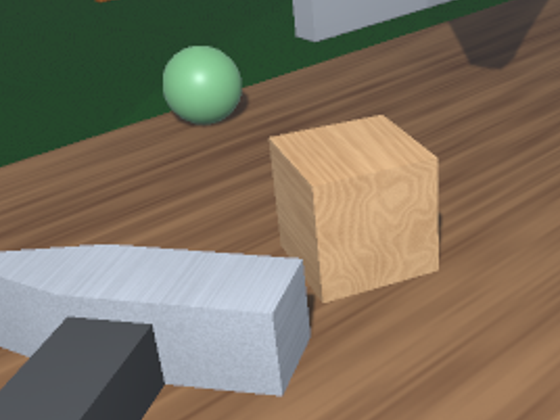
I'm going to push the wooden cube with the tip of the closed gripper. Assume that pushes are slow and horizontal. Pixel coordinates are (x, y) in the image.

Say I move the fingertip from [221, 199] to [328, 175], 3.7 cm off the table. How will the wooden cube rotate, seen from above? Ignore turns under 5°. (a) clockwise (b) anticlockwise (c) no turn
c
